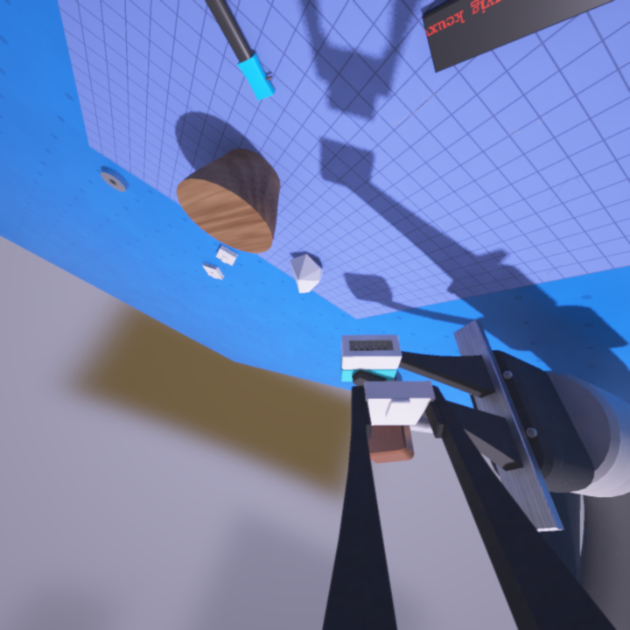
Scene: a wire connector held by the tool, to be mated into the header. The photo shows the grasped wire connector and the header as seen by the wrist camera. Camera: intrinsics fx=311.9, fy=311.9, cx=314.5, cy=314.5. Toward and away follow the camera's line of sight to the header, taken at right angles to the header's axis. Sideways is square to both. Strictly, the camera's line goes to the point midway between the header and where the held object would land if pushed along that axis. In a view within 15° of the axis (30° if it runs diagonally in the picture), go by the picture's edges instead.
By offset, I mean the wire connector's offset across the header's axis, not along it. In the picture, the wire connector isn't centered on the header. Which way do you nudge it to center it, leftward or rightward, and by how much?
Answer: Leftward, 13.0 mm

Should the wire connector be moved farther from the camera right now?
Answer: Yes

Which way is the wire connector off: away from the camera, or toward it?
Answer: toward
